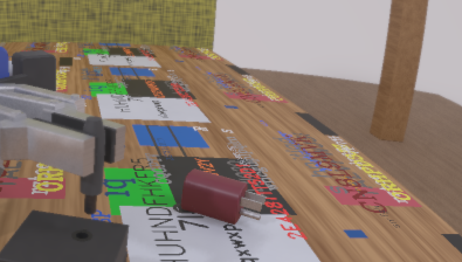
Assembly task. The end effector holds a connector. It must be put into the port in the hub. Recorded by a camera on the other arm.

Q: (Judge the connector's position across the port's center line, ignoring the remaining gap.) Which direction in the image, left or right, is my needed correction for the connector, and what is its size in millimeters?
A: Left, 3.2 mm

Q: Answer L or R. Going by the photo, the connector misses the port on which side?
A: R

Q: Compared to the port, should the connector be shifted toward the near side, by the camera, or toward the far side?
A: Toward the near side, 2.2 mm.
